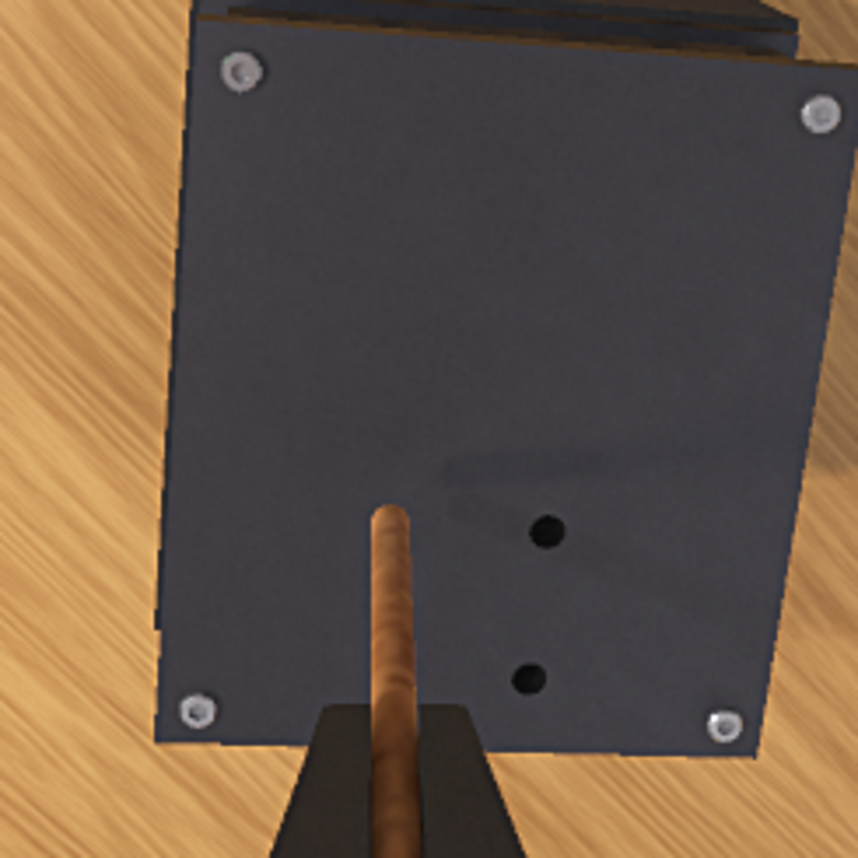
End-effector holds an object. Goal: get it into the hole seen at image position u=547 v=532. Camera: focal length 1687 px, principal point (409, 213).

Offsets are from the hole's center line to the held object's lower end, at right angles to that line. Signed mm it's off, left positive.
18.2 mm

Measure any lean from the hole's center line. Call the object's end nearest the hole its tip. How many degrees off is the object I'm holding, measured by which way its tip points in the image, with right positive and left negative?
5°

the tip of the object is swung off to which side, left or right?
right

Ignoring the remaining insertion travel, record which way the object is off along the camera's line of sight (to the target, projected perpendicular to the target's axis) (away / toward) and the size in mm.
Toward, 13.4 mm
